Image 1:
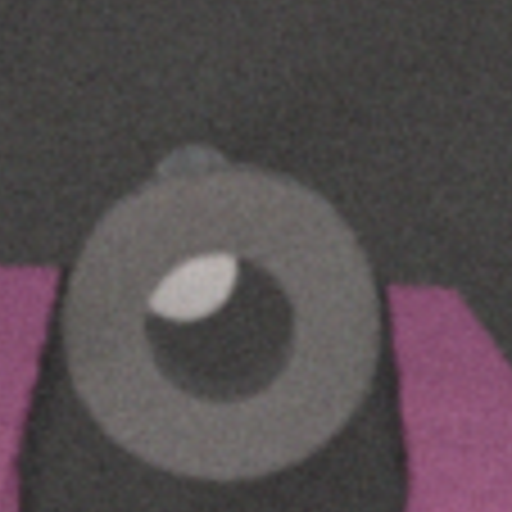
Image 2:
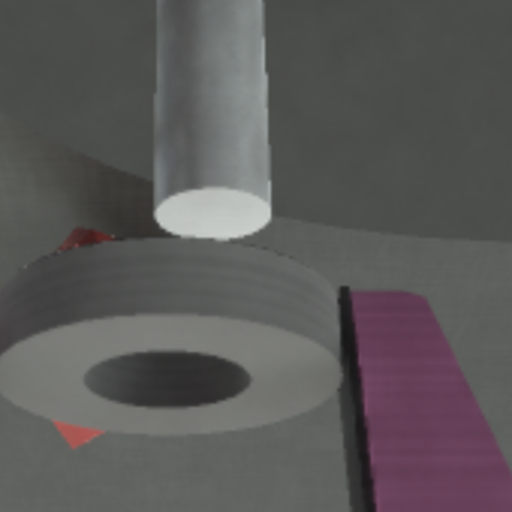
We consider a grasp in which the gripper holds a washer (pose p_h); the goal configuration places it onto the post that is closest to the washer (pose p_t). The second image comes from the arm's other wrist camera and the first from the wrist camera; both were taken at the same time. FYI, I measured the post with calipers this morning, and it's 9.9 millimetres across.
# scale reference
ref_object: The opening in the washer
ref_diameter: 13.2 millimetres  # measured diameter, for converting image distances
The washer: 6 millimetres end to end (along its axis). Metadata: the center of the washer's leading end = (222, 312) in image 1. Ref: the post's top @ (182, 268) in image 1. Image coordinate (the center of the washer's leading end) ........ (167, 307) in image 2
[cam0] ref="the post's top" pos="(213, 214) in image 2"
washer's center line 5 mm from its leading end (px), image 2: (167, 366)
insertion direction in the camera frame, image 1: [0.07, -0.25, 0.97]
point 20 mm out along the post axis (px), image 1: (174, 322)
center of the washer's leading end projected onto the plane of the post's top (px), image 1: (223, 288)
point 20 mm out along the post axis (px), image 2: (217, 446)
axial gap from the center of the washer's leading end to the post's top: 9 mm
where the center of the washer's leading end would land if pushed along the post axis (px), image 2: (167, 206)
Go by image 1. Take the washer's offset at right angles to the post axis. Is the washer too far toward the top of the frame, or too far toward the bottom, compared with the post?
Too far toward the bottom
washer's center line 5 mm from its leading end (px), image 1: (221, 326)
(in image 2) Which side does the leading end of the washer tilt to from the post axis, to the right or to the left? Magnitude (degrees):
0 degrees
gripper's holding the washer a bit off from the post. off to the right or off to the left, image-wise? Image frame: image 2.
to the left
